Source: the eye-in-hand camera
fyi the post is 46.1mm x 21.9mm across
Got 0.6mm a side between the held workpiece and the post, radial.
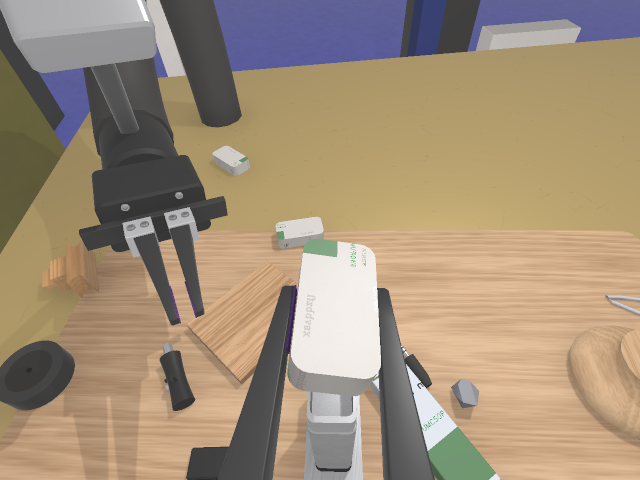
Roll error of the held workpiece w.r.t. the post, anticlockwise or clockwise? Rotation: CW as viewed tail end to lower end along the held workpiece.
clockwise

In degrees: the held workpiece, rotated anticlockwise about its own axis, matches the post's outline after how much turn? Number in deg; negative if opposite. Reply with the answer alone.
2

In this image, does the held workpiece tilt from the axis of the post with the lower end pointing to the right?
no

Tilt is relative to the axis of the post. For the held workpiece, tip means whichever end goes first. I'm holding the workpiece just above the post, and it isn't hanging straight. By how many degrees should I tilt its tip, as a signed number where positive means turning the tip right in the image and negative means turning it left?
10°

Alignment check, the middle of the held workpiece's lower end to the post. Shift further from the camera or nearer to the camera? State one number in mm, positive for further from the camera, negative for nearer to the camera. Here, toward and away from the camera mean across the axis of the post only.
2.9

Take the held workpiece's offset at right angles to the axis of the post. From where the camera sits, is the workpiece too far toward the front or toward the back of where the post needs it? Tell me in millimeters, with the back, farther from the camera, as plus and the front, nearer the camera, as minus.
-2.9 mm

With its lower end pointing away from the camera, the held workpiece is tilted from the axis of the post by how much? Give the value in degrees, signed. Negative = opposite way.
0

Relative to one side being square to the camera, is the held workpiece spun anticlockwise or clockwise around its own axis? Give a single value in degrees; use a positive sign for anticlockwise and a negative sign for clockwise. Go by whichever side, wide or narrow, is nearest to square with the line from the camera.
14

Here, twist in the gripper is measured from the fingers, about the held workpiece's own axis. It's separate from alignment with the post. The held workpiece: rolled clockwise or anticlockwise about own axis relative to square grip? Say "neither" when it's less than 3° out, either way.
neither

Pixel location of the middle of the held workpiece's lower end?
[330, 321]

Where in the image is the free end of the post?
[331, 370]

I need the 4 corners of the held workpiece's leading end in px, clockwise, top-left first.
[300, 261], [365, 270], [369, 398], [285, 389]

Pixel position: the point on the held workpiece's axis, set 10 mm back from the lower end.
[335, 307]

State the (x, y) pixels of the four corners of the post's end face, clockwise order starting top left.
[310, 326], [353, 326], [356, 423], [306, 422]

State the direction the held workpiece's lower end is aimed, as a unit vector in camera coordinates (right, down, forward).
[-0.14, 0.66, 0.74]

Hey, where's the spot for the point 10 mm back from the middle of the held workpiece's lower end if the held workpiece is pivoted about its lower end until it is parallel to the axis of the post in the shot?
[330, 306]

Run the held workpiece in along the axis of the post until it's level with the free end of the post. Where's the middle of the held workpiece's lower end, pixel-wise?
[332, 376]

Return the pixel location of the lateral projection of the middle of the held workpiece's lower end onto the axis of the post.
[330, 314]
